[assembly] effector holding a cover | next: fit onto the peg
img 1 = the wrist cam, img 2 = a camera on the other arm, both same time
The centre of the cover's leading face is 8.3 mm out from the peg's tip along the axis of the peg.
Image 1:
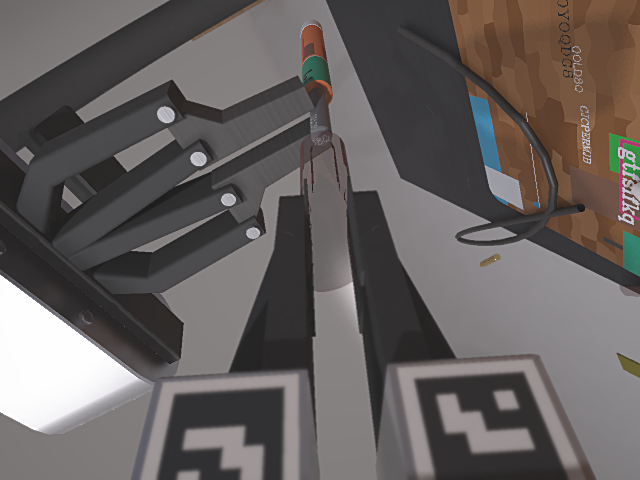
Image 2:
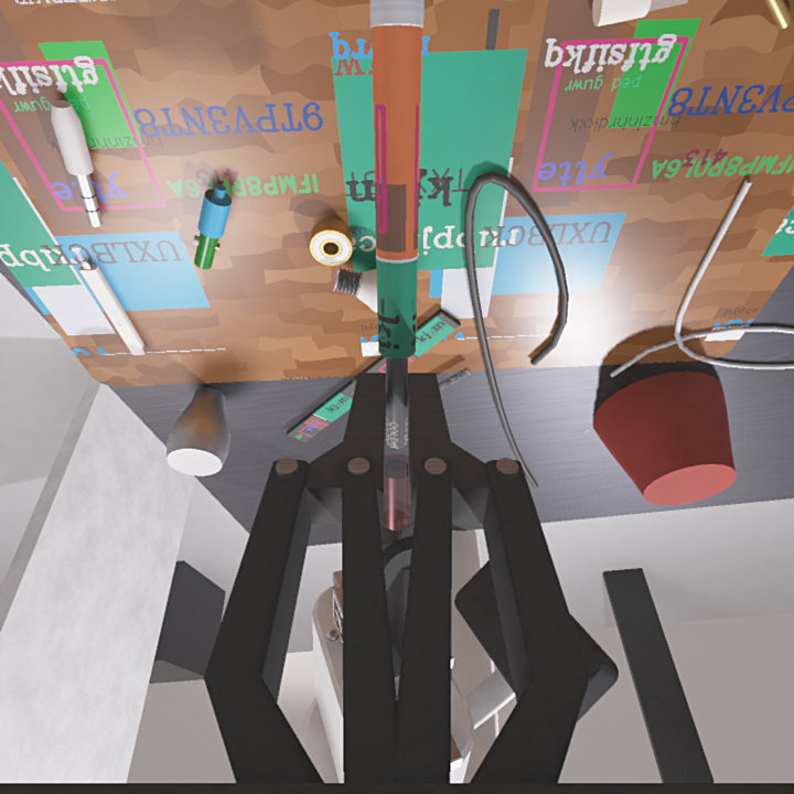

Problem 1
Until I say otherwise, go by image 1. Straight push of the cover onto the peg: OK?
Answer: Yes. It's lined up and straight, so push it straight on.
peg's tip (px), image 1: (321, 136)
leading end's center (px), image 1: (322, 151)
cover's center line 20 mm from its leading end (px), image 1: (326, 193)
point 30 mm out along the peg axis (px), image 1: (327, 197)
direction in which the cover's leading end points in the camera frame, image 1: [-0.04, -0.64, 0.77]
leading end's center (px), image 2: (397, 465)
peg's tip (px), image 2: (397, 443)
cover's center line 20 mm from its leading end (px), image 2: (397, 514)
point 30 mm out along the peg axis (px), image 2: (397, 518)
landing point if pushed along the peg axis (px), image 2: (397, 443)
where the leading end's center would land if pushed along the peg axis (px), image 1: (321, 136)
